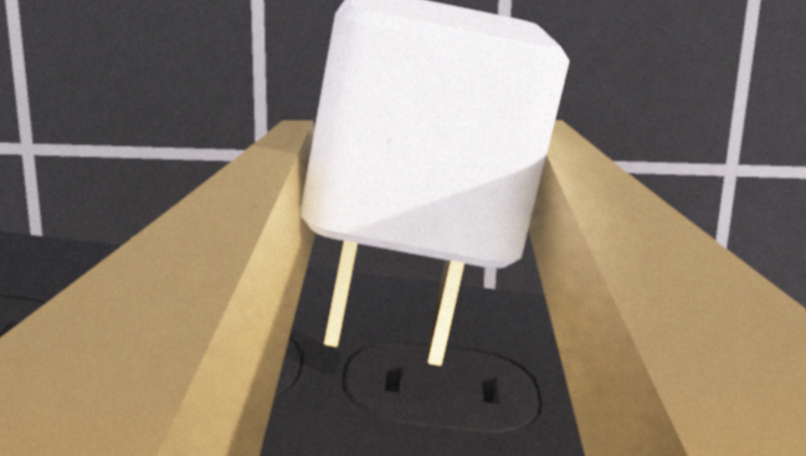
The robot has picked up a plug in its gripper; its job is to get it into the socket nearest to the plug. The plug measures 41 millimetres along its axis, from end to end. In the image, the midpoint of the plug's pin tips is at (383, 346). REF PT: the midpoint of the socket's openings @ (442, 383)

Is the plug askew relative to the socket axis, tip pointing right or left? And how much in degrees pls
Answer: 4 deg left
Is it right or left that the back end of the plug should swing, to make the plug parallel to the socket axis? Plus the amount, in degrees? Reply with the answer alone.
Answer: 4 deg left
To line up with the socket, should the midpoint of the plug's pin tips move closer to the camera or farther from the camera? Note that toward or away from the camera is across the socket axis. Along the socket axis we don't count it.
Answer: Farther
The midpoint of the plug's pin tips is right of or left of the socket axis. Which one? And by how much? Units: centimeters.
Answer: 0.81 cm left
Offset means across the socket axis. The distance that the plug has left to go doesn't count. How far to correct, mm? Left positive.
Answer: -8.1 mm
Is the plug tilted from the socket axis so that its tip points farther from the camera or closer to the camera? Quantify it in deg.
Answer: 4 deg closer
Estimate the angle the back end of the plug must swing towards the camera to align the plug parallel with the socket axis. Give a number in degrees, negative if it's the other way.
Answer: 4
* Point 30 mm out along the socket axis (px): (473, 167)
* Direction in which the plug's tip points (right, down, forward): [-0.20, 0.94, 0.26]
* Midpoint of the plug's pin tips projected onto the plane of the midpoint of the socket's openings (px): (376, 398)
